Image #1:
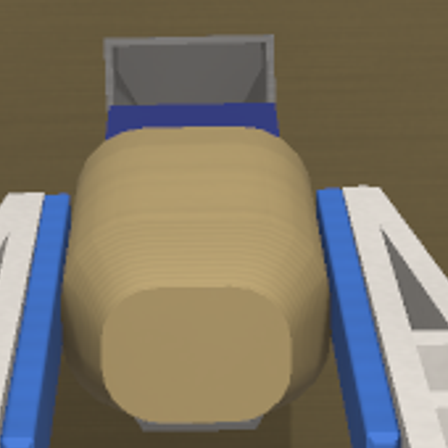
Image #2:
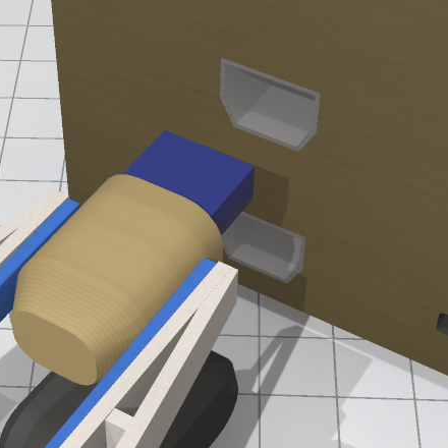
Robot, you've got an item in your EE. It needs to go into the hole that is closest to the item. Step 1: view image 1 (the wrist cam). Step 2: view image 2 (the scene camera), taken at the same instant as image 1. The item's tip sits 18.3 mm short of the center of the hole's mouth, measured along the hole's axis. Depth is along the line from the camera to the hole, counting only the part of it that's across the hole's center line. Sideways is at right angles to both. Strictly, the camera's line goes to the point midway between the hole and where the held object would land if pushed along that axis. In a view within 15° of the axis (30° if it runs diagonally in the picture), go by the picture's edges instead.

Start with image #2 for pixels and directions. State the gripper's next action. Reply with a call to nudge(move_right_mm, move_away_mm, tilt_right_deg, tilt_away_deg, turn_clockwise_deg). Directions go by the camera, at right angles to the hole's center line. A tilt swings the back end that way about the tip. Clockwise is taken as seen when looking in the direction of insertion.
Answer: nudge(-0.1, 0.1, 0, 0, 0)
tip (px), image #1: (193, 158)
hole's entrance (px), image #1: (190, 96)
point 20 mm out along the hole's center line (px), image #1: (192, 165)
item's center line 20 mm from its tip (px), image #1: (194, 244)
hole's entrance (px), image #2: (267, 107)
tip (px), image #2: (209, 174)
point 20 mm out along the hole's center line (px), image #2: (203, 180)
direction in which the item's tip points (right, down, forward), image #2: [0.55, -0.63, 0.56]
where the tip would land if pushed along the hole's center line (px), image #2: (268, 107)
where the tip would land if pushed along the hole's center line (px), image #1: (191, 95)
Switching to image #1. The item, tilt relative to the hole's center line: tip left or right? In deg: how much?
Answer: 0°
